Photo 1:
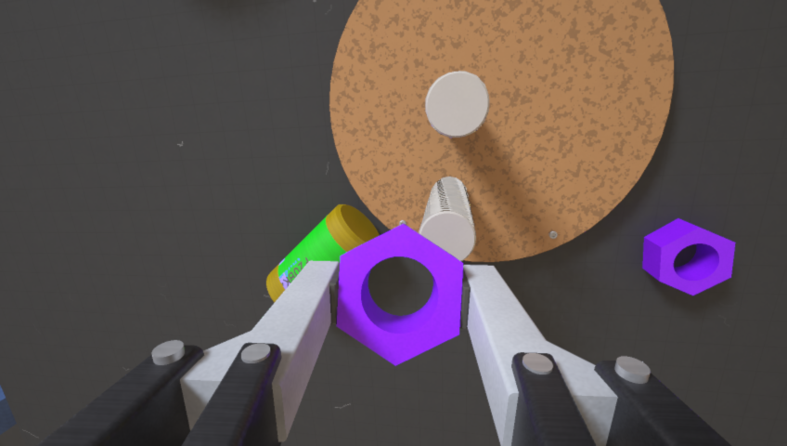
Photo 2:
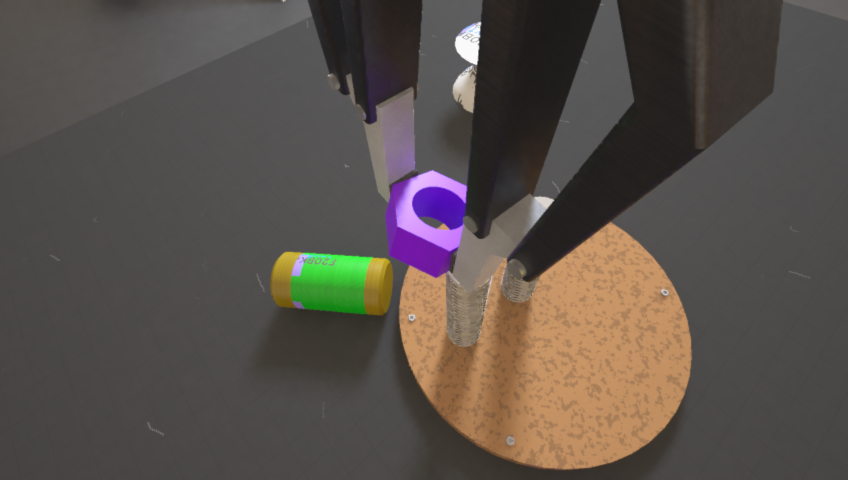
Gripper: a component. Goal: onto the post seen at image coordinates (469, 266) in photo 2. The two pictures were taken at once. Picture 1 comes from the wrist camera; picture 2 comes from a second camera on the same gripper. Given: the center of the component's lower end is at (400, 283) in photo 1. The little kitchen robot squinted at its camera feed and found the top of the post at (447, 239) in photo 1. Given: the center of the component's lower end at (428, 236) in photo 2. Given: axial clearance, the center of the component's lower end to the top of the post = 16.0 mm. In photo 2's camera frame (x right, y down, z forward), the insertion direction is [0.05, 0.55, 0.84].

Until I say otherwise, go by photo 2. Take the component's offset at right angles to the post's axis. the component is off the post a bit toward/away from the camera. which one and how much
away, 3.8 mm
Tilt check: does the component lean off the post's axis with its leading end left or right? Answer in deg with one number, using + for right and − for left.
-16
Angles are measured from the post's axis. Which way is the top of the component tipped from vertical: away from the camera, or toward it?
away
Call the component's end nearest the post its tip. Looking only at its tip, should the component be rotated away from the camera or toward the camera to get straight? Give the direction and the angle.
Away from the camera, 6°
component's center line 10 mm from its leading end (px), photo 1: (399, 289)
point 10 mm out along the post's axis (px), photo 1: (446, 249)
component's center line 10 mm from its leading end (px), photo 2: (435, 220)
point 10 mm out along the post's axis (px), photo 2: (470, 253)
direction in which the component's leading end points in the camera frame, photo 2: [-0.23, 0.60, 0.77]
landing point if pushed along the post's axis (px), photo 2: (430, 258)
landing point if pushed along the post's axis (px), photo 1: (406, 263)
